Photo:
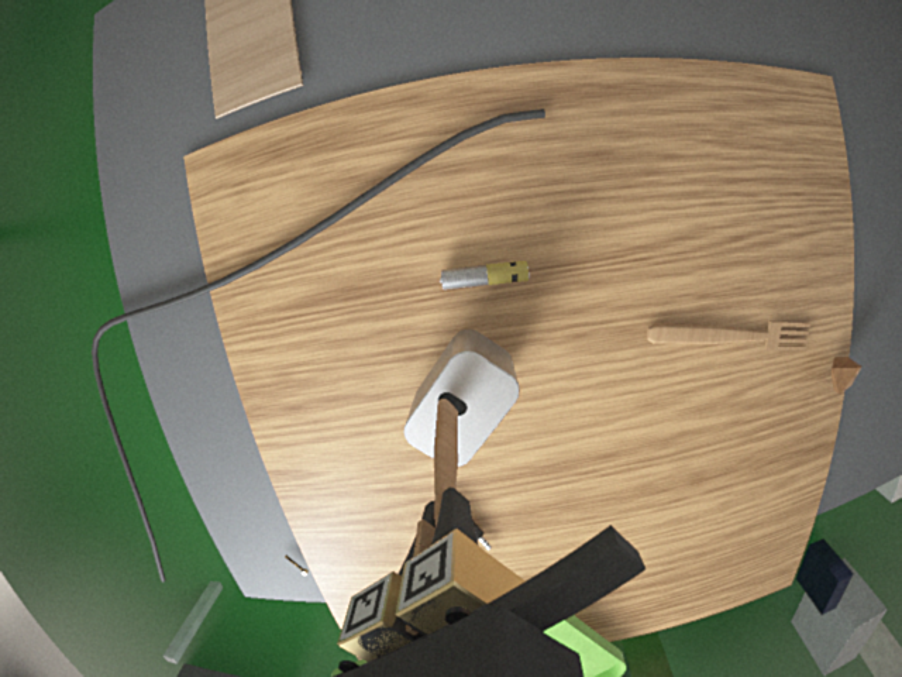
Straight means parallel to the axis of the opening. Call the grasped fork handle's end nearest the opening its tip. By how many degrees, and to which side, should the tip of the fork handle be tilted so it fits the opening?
3° to the right
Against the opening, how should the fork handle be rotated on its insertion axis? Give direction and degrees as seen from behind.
Anticlockwise 13°
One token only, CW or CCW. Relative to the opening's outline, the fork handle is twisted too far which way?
CW
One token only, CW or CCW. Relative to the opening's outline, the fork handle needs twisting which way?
CCW
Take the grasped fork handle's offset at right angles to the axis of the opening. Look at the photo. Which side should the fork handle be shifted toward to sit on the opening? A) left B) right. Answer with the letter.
B
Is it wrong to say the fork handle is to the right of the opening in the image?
Yes
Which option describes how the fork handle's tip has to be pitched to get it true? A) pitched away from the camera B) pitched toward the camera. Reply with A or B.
A
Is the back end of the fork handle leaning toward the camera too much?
No
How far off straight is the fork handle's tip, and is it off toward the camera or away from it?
2°, toward the camera
